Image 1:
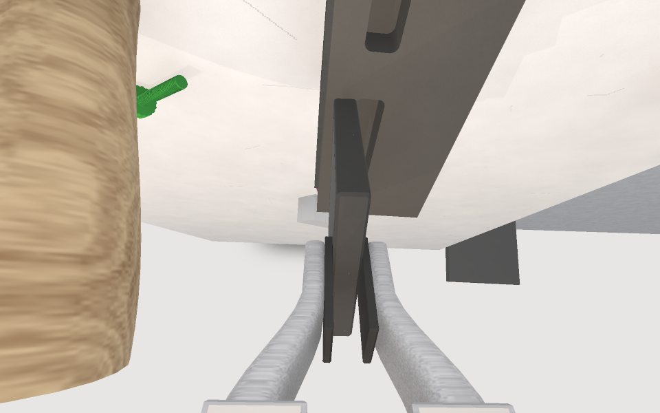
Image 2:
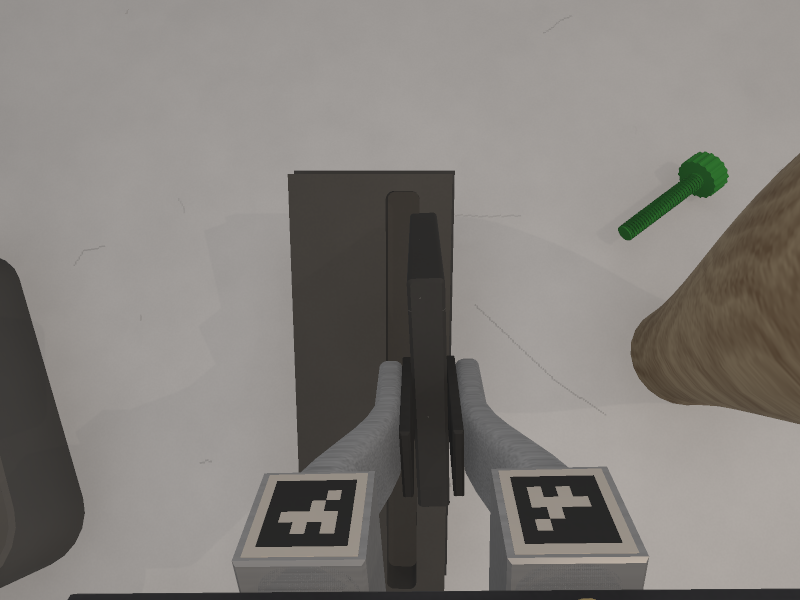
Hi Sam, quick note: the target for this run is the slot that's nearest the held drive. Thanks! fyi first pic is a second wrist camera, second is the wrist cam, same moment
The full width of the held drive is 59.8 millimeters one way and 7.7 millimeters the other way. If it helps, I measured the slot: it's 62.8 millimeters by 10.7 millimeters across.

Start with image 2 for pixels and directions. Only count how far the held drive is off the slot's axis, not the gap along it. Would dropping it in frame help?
No
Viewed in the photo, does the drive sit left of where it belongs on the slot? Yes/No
No
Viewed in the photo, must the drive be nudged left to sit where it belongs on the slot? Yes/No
Yes
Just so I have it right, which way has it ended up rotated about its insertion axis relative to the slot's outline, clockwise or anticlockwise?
Anticlockwise
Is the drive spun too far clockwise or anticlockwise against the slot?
anticlockwise
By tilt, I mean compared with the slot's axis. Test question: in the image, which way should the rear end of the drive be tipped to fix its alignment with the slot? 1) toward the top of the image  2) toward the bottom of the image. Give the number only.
1
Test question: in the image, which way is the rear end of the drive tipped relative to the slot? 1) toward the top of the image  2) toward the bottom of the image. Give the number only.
2
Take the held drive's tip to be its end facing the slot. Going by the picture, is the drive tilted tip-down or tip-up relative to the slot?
tip-up
